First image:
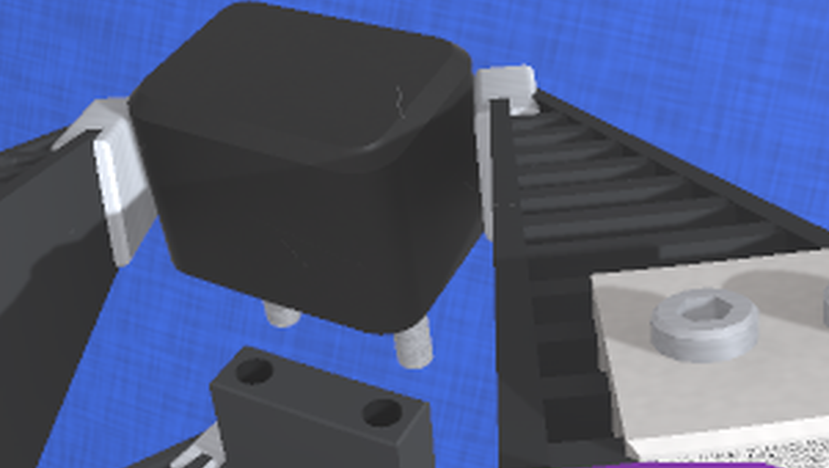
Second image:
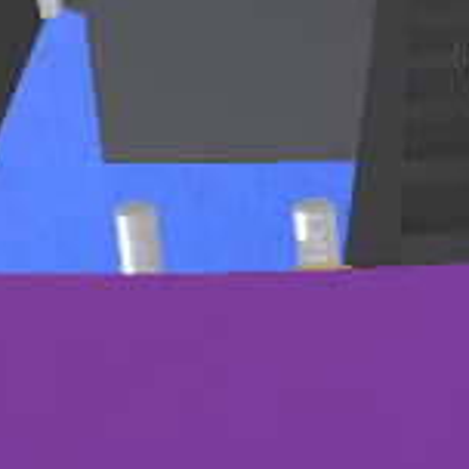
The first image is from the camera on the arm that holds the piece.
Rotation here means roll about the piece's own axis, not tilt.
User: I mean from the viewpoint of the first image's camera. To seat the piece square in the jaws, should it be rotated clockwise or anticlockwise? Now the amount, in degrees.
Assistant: anticlockwise, 27°
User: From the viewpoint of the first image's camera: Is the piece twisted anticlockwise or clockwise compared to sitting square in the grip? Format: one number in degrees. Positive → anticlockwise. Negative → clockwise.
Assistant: -27
